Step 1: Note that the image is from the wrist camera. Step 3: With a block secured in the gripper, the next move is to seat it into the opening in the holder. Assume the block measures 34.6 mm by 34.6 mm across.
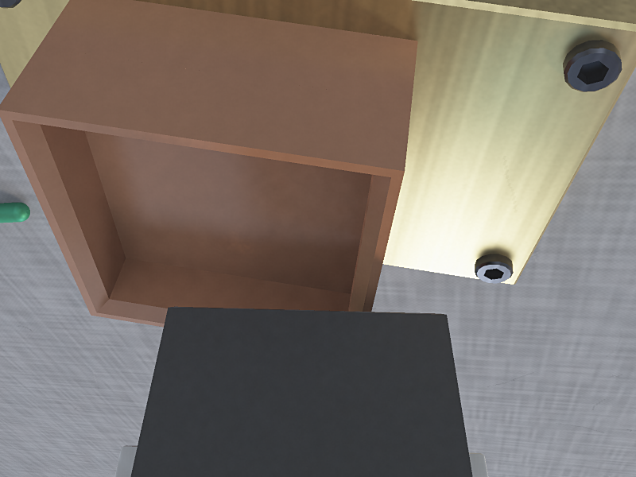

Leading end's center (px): (306, 381)
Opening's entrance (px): (213, 258)
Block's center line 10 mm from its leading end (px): (304, 447)
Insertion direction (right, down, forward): [0.15, -0.79, 0.59]
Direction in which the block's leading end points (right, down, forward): [0.01, -0.72, 0.70]
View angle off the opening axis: 57 degrees
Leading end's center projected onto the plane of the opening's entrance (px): (314, 336)
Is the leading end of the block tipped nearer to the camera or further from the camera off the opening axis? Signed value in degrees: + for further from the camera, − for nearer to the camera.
+9
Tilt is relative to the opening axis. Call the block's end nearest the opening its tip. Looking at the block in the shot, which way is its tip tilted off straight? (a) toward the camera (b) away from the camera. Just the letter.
b
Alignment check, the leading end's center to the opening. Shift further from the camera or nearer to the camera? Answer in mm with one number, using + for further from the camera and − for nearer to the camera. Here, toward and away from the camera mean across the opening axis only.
-14.9
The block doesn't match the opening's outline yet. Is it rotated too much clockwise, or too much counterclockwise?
It's rotated too much counterclockwise.
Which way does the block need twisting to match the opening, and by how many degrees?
Clockwise, 2°
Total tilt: 11 degrees
